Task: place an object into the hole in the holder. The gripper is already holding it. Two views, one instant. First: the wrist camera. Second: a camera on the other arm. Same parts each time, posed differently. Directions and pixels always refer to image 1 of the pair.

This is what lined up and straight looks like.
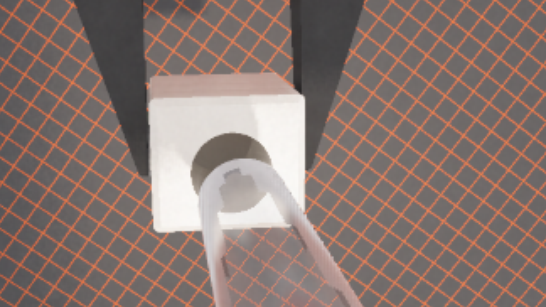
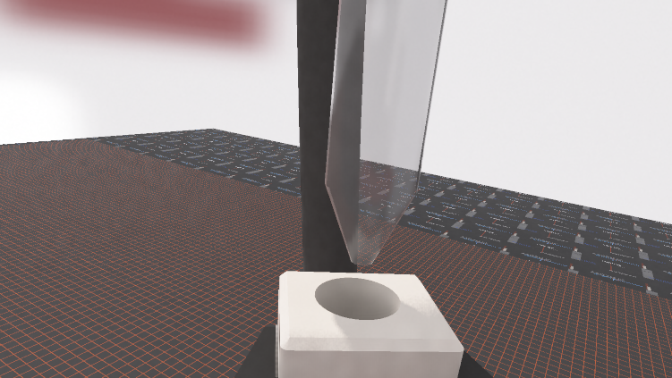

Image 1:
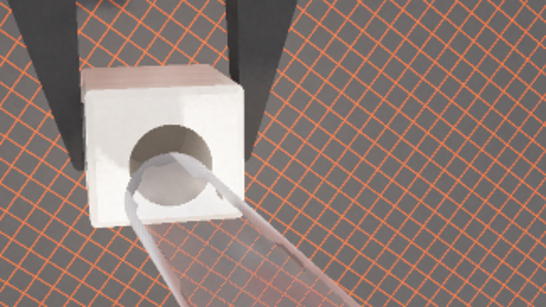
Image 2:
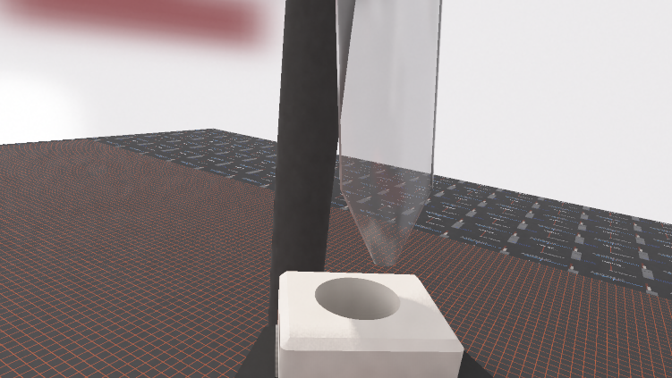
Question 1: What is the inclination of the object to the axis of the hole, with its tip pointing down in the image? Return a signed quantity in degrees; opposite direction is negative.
-1

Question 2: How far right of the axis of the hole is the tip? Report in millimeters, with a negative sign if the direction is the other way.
-6.6

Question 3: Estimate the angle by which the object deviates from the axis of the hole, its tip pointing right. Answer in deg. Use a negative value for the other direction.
-6

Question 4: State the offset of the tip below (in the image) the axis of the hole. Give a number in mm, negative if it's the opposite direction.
+0.2
